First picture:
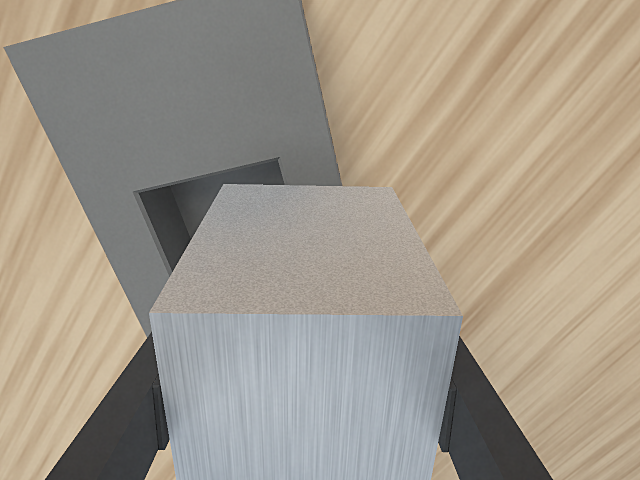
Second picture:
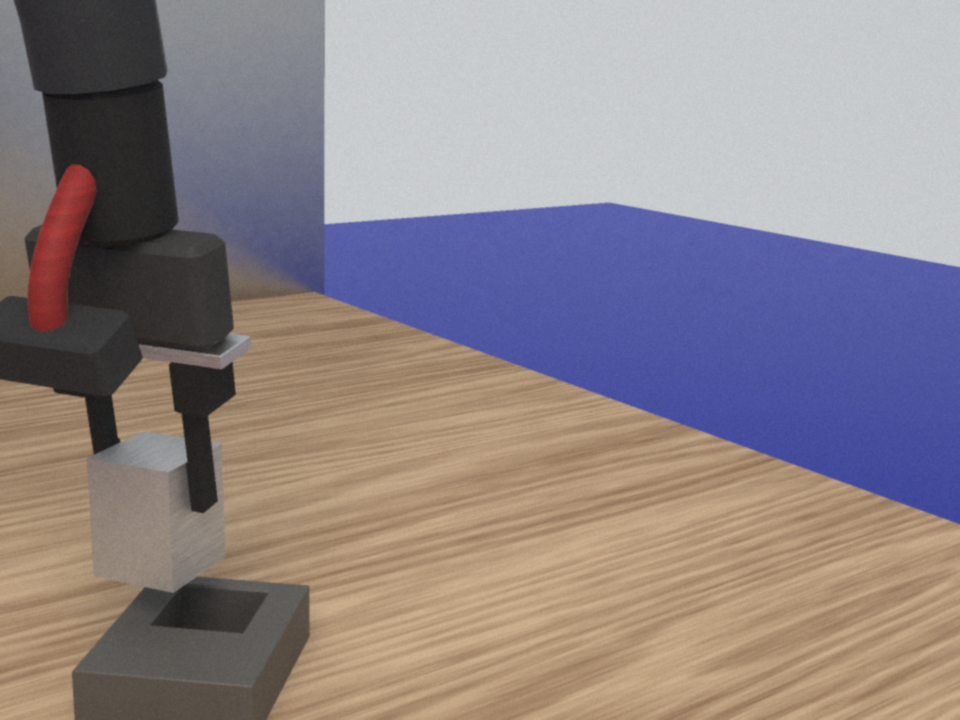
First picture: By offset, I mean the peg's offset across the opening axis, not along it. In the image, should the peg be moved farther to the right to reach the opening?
No
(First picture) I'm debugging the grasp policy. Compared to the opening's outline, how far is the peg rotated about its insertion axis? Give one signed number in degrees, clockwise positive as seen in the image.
14.6°
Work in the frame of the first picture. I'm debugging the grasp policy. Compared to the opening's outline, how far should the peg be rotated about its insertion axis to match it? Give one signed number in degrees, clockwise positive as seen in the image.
-14.6°
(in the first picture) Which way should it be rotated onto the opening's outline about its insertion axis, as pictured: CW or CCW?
CCW
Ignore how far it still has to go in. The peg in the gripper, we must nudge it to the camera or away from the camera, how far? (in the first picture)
Away from the camera, 8 mm.
